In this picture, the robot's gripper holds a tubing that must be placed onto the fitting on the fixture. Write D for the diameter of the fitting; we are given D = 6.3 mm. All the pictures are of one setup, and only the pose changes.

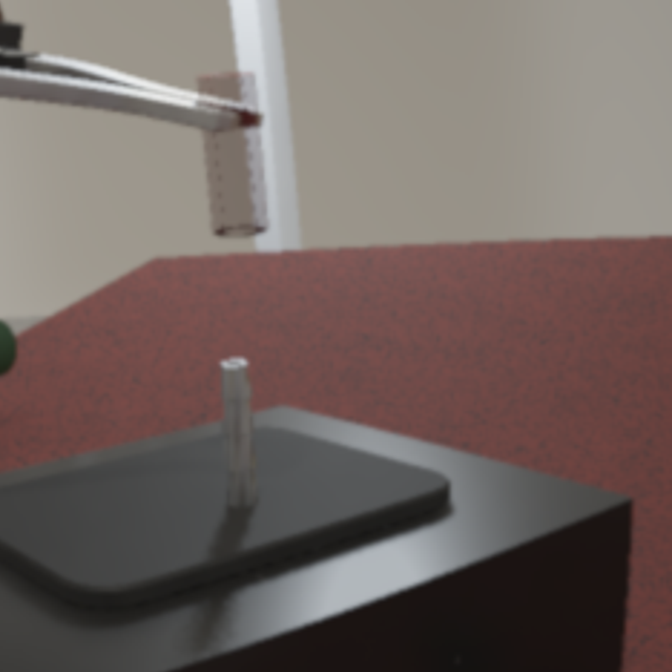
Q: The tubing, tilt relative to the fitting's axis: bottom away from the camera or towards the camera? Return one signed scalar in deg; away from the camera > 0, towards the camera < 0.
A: 6.6
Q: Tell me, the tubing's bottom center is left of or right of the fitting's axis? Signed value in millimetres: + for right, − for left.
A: 3.3
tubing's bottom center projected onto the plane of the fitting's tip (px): (249, 353)

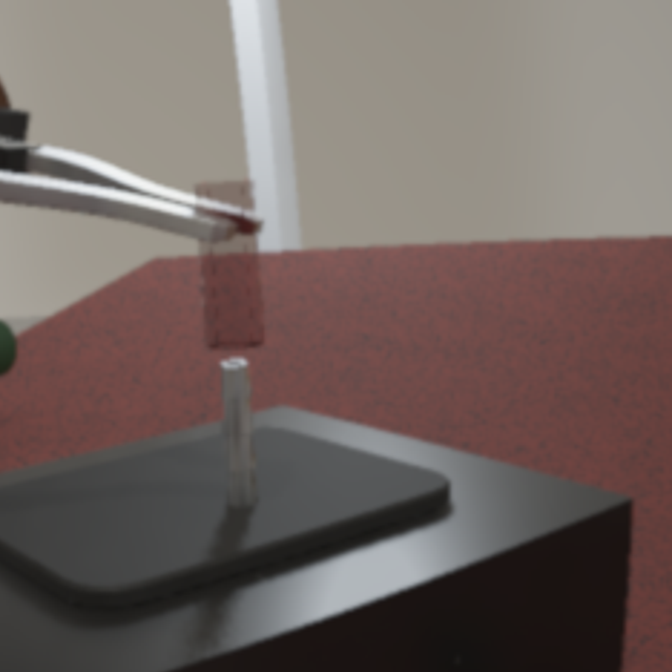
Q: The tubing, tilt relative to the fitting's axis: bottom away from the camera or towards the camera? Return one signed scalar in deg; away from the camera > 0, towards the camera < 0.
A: -2.6
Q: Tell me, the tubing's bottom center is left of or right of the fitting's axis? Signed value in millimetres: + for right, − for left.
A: 0.5
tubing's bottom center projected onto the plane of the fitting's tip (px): (236, 367)

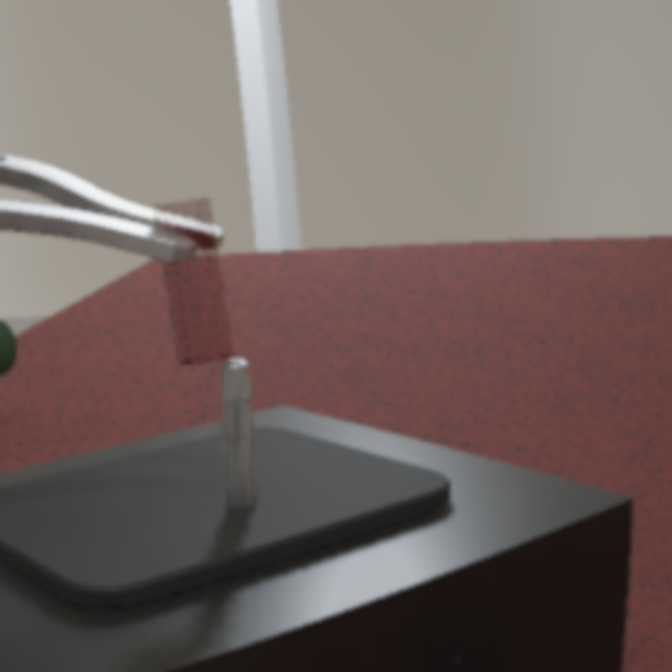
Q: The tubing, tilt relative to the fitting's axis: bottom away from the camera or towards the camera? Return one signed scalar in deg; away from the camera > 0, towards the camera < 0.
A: -4.8
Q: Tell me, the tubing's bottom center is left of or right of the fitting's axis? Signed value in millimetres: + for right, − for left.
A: -5.5
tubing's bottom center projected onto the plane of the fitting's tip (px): (205, 363)

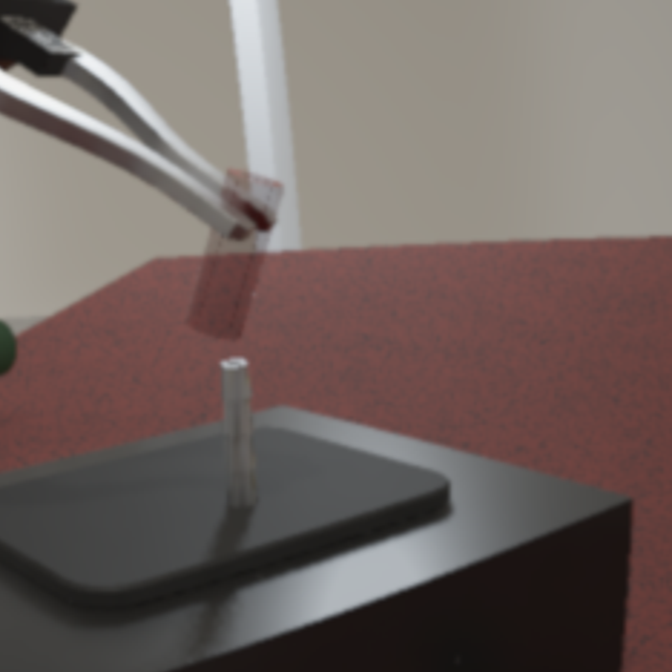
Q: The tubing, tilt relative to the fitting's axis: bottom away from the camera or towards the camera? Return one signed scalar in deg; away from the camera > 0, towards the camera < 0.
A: 5.9
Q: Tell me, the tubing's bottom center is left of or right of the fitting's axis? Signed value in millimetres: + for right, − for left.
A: -3.8
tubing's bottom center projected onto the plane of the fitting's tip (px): (214, 362)

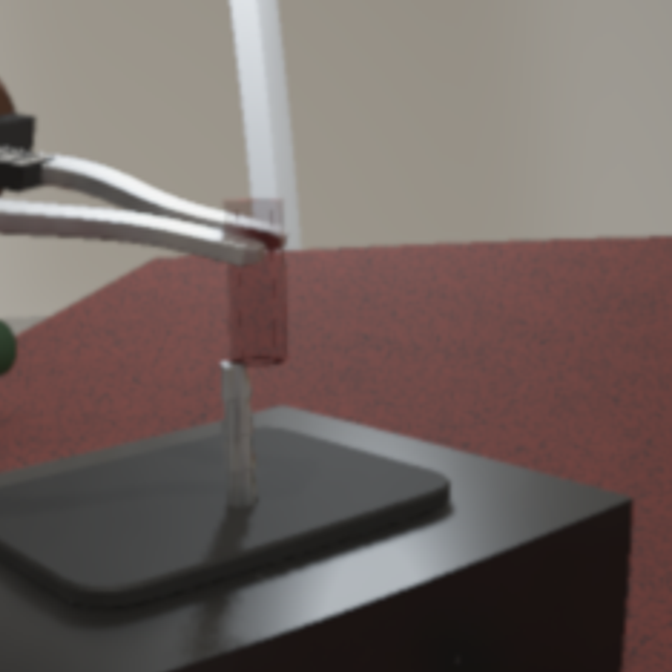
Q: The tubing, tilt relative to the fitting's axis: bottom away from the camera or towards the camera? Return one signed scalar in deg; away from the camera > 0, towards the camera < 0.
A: -1.6
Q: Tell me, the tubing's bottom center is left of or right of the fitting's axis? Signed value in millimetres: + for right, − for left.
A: 4.9
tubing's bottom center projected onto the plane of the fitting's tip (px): (259, 363)

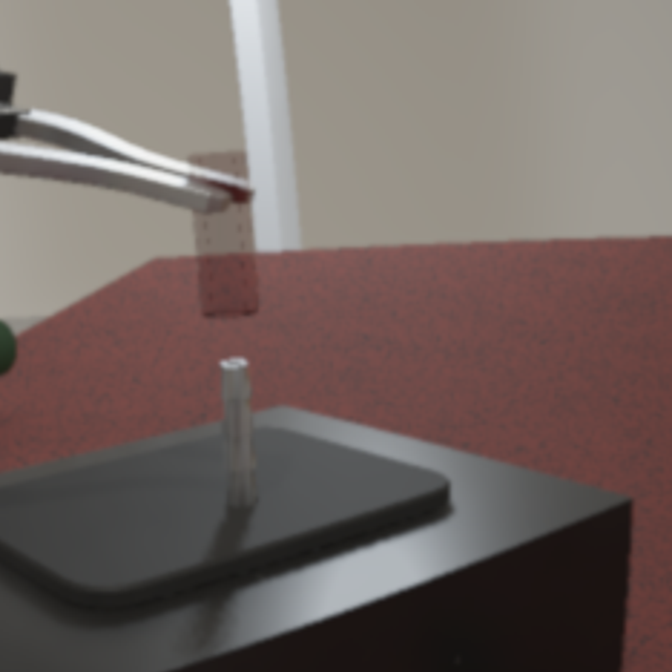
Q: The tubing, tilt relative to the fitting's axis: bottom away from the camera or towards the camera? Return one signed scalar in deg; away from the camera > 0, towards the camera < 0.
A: -1.5
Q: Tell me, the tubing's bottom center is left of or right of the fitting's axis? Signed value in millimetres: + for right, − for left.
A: -0.1
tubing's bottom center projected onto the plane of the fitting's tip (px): (233, 363)

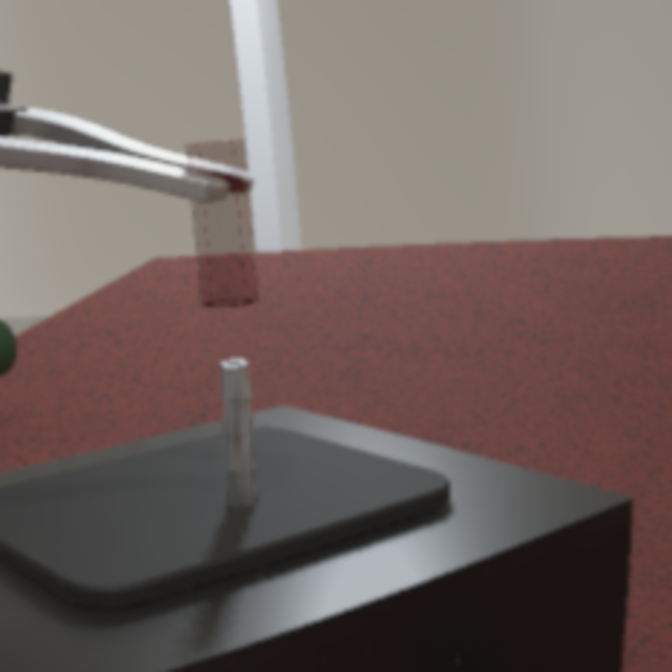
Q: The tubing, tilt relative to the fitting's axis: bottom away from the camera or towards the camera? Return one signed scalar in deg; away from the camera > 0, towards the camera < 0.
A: 0.0
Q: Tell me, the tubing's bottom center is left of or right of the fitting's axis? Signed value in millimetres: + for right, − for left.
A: 0.0
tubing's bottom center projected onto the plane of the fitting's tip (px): (234, 363)

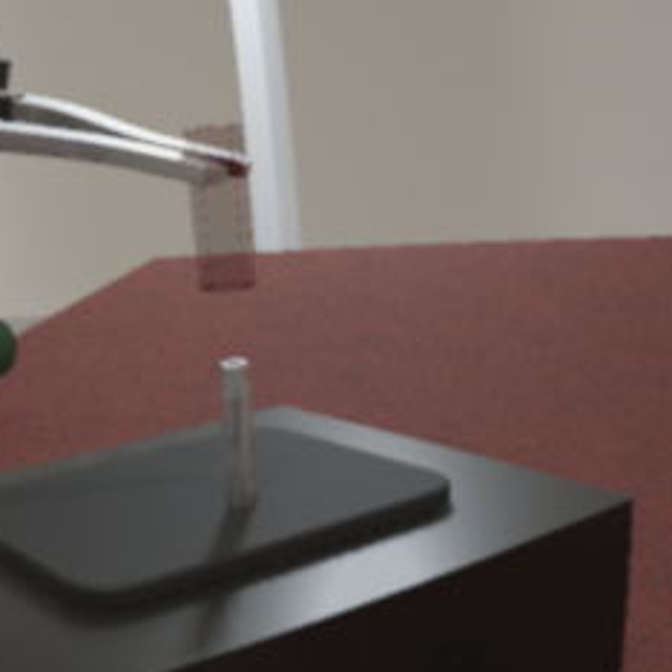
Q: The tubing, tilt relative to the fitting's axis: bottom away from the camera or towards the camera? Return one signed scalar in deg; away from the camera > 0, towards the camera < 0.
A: 0.4
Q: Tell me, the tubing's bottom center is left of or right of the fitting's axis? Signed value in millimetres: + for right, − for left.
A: -0.1
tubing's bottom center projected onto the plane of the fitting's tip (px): (233, 363)
